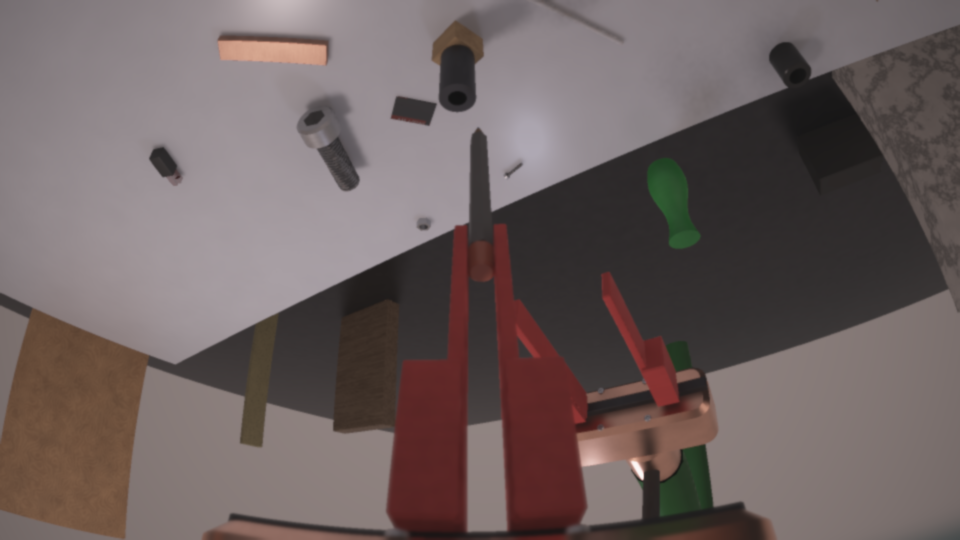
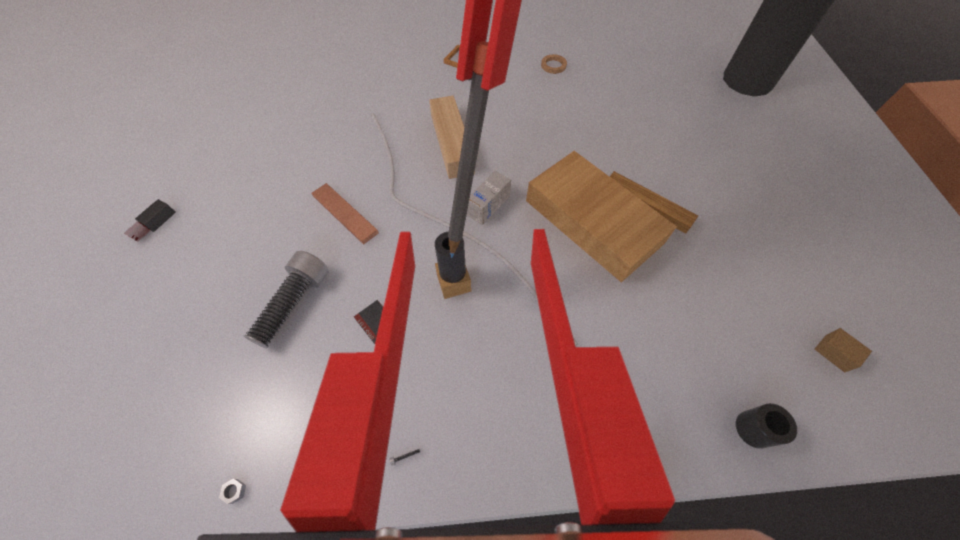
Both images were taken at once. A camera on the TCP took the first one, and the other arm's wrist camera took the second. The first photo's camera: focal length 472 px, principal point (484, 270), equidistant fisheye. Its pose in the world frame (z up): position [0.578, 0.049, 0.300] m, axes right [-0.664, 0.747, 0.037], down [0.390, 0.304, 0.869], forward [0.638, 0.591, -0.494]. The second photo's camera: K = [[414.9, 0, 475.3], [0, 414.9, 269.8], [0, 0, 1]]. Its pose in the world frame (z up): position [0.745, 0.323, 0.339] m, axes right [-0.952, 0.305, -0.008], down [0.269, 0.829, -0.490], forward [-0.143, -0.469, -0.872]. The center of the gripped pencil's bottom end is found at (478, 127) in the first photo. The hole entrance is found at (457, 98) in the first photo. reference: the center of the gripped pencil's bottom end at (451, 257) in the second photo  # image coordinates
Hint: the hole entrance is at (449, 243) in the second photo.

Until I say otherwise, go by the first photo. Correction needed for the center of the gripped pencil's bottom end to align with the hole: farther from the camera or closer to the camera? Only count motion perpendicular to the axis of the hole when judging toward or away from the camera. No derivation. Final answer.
closer

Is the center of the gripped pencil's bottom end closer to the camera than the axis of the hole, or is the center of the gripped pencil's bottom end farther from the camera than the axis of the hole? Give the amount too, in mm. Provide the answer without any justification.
13.9 mm farther

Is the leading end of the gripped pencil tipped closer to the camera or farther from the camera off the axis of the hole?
farther

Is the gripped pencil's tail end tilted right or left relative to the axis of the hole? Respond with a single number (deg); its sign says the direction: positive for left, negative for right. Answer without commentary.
1

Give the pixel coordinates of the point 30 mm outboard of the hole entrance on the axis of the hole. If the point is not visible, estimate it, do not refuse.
(457, 133)

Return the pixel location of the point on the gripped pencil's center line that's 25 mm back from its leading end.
(478, 144)

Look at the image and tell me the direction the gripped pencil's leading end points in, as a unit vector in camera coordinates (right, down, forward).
[-0.02, -0.63, 0.78]

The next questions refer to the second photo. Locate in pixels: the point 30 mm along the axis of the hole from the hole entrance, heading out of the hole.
(446, 218)

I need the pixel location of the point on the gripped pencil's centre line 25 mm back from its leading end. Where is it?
(456, 227)

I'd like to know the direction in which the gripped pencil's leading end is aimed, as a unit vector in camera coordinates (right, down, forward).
[-0.16, 0.74, 0.66]

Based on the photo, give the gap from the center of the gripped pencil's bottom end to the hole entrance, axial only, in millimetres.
10.7

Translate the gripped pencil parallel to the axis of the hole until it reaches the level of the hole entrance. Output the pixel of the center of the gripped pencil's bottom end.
(452, 264)

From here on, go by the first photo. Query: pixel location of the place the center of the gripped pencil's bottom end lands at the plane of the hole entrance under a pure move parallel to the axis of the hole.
(477, 115)
